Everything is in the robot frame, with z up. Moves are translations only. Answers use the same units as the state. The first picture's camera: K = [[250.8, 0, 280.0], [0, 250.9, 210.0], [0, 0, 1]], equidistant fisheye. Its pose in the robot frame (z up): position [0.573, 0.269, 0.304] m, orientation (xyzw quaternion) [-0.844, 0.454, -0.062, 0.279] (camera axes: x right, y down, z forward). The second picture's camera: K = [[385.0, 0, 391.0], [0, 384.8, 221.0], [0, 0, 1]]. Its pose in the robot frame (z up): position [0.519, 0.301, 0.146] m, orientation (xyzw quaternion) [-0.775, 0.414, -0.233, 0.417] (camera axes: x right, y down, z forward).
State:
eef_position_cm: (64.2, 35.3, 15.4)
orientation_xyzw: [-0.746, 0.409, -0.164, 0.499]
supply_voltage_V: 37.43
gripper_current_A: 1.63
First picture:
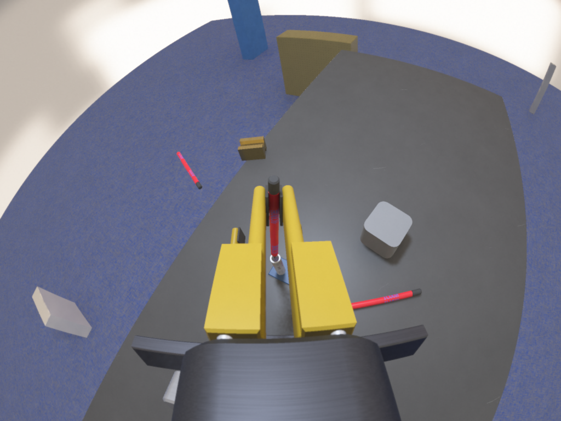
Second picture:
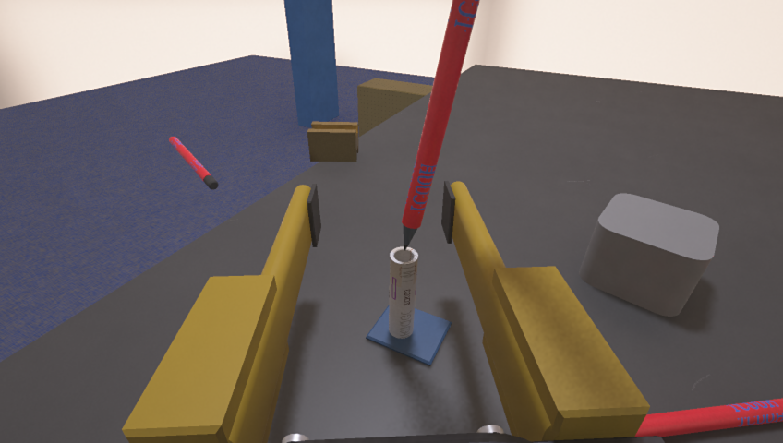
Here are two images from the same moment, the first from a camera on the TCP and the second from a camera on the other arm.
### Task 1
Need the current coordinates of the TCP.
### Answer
(64.2, 35.3, 15.4)
